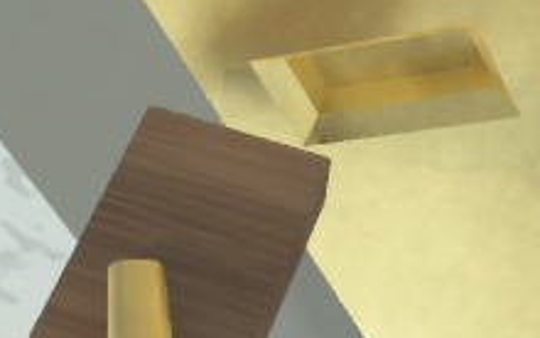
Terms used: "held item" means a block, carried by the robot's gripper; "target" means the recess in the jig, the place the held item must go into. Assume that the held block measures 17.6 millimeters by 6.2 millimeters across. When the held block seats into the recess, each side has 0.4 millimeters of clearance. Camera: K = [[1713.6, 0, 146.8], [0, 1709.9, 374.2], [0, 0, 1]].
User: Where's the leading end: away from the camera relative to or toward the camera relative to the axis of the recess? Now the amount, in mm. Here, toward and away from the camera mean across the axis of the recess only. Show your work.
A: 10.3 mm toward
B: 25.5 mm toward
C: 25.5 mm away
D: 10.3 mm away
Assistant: Leading end at (241, 146), recess at (382, 88)
Gap along the axis ≈ 4.1 mm
Pushed straight in, it lands at (255, 115)
Its miss has a component of 75.8 px away from the camera
Scale that way ≈ 7.38 px/mm
Offset = 75.8 / 7.38 = 10.3 mm
=> D

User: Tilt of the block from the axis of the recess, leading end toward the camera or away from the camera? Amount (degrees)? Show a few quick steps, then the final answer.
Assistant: If it were straight, the block would be seen about 51° from end-on
It's seen about 51° from end-on
Its back end leans 51 - 51 = 0°
=> 0°

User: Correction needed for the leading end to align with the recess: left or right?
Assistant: right

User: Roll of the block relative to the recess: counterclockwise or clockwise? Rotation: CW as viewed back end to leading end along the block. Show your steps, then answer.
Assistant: Across its leading end, its midline runs from (162, 123) to (321, 170)
Matched to the recess, that would run from (173, 156) to (312, 136)
So it's rolled about 32° clockwise
=> clockwise

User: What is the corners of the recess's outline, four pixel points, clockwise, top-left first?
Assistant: (277, 74), (460, 43), (491, 103), (311, 129)

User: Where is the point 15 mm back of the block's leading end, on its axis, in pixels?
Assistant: (183, 267)

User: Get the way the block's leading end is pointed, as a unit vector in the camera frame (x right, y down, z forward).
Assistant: [0.36, -0.78, 0.51]

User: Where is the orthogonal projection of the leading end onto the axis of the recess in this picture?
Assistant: (368, 121)
